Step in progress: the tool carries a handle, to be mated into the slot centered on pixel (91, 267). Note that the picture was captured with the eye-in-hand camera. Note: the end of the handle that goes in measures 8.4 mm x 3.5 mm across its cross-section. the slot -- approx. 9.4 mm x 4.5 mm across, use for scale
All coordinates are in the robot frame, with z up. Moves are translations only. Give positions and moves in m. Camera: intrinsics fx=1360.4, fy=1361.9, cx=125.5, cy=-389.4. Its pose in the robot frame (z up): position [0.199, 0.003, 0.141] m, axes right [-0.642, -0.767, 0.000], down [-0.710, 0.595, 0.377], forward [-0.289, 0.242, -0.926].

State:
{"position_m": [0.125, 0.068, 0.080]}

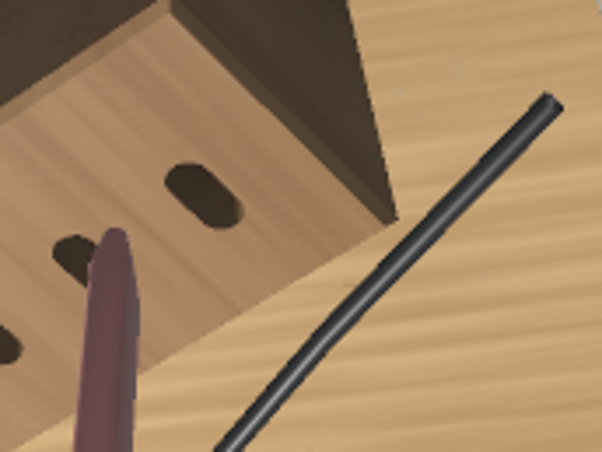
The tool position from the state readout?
[0.125, 0.068, 0.080]
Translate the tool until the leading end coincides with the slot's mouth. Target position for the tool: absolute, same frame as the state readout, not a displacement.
[0.118, 0.077, 0.072]
